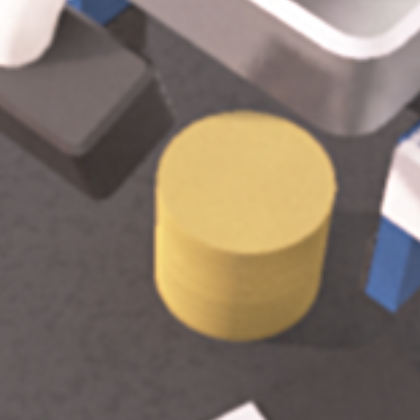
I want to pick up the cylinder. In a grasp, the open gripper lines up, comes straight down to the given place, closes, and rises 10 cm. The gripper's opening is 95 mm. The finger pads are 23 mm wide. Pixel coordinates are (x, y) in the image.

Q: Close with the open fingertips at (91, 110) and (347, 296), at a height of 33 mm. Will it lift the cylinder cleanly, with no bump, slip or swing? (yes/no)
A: yes
